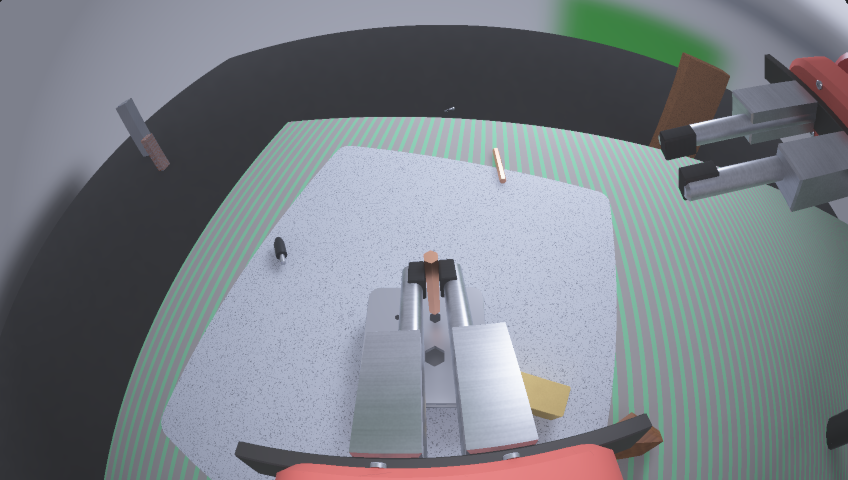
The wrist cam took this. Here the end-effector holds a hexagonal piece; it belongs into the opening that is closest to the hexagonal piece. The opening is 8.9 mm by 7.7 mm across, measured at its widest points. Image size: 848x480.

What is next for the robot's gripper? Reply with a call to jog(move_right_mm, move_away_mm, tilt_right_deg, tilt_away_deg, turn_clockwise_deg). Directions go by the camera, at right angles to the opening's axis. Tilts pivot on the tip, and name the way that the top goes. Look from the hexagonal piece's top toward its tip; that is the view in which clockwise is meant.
jog(0.0, 0.0, 0, 0, 4)
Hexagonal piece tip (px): [434, 309]
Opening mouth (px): [435, 317]
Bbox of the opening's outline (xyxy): [429, 312, 440, 322]
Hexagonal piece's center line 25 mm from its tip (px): [433, 291]
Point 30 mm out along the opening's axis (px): [433, 297]
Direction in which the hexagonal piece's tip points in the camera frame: [0.06, 0.62, 0.79]
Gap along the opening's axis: 13.5 mm
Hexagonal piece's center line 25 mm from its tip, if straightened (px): [433, 291]
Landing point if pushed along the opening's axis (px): [435, 317]
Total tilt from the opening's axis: 0.2°
